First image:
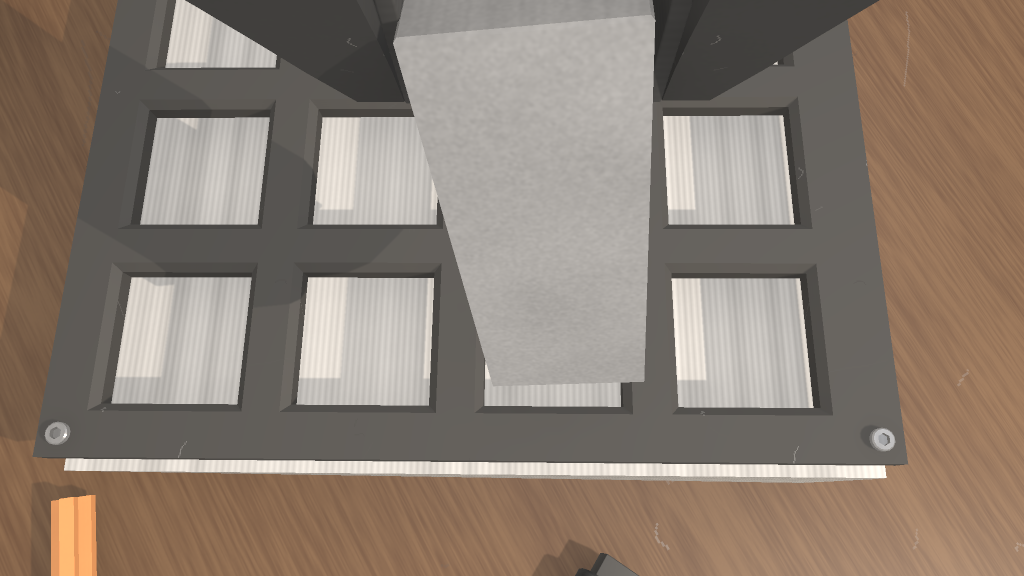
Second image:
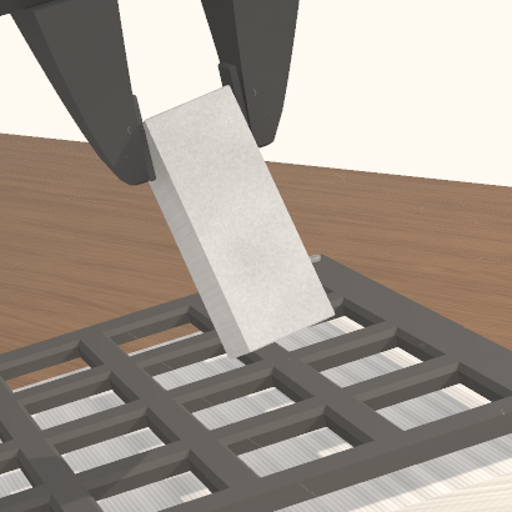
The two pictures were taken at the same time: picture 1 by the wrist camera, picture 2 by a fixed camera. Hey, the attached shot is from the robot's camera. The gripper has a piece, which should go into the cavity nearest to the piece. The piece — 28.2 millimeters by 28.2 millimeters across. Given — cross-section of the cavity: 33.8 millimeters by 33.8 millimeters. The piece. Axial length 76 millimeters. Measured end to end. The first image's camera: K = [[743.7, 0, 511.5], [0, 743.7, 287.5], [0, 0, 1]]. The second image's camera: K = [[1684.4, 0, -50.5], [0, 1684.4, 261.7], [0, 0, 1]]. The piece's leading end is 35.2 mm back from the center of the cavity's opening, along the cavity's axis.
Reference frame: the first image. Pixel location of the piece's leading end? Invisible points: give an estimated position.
(567, 322)
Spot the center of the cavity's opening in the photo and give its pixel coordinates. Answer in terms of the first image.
(552, 336)
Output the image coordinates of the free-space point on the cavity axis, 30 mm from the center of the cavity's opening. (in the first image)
(556, 304)
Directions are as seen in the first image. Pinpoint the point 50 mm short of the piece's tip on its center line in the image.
(544, 128)
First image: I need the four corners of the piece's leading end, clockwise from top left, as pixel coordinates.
(502, 272), (632, 265), (641, 381), (495, 385)
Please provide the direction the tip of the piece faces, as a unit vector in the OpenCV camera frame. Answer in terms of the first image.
[0.12, 0.60, 0.79]
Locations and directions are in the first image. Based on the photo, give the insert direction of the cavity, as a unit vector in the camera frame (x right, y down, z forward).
[0.03, 0.28, 0.96]
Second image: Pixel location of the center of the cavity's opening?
(293, 440)
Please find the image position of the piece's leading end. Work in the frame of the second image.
(281, 338)
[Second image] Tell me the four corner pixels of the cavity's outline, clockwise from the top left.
(224, 439), (322, 408), (365, 440), (261, 474)
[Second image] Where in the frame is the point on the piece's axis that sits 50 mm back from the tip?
(212, 188)
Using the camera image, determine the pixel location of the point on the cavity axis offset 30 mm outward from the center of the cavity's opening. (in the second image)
(273, 351)
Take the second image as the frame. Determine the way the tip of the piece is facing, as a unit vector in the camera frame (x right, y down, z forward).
[0.40, 0.91, -0.10]
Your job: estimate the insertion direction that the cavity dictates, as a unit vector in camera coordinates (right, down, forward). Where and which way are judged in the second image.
[0.26, 0.94, 0.24]
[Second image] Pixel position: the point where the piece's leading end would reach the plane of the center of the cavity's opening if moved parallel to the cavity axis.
(305, 443)
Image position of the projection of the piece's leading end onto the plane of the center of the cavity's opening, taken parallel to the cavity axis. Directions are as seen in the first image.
(560, 357)
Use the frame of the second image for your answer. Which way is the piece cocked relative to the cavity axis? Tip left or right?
Right
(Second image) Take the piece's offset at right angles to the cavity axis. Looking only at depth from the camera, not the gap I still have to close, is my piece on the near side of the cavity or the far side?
It's on the near side.
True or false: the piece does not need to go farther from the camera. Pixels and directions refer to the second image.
False
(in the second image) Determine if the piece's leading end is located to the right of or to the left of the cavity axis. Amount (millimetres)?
Right, 3.3 mm
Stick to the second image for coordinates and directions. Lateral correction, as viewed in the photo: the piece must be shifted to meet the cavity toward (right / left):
Left
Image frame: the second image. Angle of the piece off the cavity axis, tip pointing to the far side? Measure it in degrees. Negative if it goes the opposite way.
-18.3
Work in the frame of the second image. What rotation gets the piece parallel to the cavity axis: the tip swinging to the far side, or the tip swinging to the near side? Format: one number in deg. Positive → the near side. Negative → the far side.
-18.3
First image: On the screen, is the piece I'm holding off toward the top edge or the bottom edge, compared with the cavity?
bottom
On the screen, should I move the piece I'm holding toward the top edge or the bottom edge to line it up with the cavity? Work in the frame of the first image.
top
